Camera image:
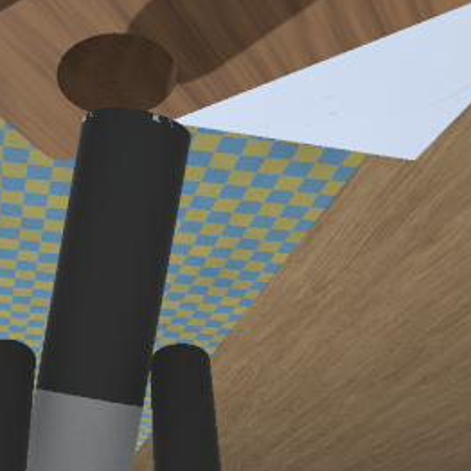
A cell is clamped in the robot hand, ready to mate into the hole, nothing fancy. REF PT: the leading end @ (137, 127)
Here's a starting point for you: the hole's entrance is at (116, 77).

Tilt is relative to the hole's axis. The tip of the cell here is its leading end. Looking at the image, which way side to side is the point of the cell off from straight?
Right

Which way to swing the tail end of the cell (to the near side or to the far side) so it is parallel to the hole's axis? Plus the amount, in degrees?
Near side, 19°

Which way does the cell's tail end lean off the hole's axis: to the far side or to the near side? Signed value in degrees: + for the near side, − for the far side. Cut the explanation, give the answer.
-19

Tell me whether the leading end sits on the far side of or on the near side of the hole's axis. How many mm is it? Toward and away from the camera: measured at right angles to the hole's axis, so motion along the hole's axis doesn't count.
Far side, 0.3 mm
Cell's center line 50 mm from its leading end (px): (91, 386)
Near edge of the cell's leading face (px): (135, 107)
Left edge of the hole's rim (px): (56, 78)
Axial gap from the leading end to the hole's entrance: 11.2 mm
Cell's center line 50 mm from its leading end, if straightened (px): (134, 373)
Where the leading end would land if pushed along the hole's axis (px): (137, 78)
